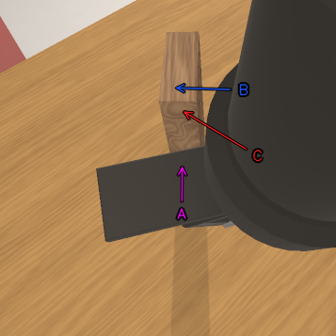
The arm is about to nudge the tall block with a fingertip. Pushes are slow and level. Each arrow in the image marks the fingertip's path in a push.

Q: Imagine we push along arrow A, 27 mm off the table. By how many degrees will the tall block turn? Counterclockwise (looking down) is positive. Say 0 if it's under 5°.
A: 0
